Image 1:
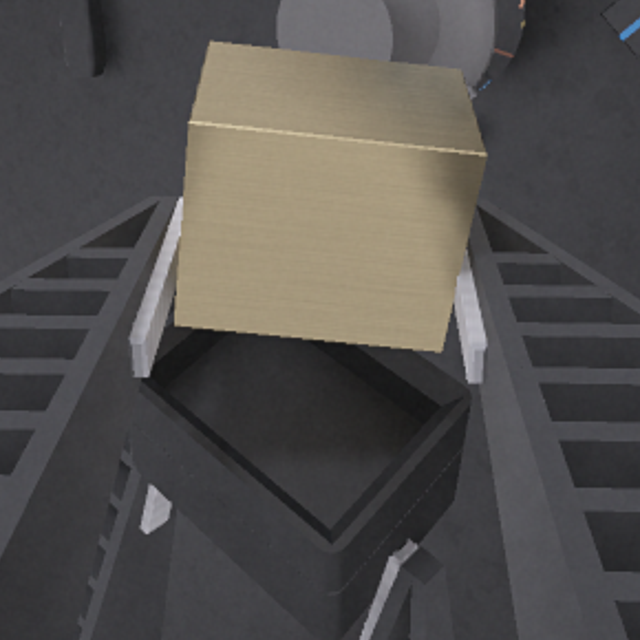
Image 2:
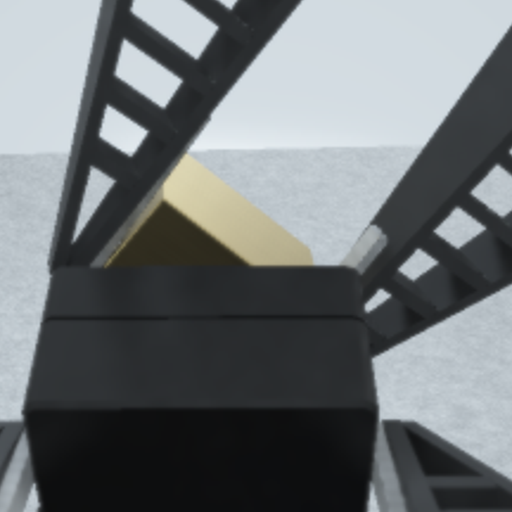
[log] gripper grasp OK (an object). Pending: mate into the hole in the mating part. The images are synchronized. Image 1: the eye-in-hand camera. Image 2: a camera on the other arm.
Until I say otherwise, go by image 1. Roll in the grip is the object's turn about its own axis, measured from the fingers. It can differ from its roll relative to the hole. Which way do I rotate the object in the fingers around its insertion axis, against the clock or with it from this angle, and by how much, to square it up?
With the clock, 2°

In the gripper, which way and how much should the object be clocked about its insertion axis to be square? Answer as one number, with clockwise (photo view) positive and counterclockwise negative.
2°

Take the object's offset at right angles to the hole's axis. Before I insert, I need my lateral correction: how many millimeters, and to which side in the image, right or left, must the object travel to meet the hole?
3 mm, left

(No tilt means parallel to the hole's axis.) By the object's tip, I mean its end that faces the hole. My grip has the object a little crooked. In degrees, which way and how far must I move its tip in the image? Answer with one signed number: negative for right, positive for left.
-7°

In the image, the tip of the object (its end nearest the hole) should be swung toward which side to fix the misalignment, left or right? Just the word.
right

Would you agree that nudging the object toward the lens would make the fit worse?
No

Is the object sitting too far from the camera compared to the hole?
Yes

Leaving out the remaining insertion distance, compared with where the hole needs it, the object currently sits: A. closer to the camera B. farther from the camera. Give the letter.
B

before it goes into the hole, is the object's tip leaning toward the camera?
yes

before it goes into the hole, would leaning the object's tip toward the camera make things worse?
yes

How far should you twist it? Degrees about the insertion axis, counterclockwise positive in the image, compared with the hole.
-40

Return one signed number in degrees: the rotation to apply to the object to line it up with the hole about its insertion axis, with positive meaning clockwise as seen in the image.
40

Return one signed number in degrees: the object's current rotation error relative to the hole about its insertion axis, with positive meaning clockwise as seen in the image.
-40
